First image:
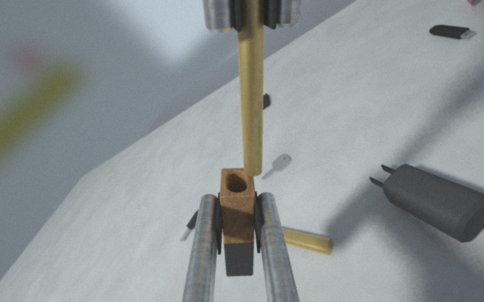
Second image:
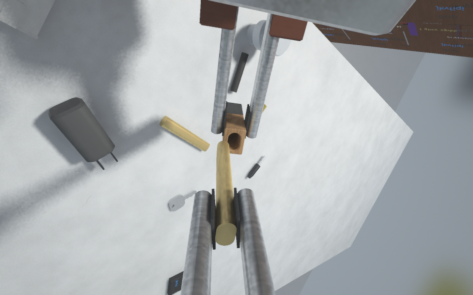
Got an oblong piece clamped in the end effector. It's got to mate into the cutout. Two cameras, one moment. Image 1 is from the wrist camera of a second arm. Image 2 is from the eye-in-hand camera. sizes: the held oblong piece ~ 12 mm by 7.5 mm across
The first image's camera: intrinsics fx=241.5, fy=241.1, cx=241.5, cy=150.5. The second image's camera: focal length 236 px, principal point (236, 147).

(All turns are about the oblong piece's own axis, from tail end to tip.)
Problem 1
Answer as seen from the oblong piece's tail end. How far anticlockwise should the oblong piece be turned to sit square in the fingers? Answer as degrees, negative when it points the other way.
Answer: 9
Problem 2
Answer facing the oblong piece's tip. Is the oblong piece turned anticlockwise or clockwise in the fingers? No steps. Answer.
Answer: Anticlockwise
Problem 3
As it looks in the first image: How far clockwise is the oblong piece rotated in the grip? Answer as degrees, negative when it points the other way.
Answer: 9
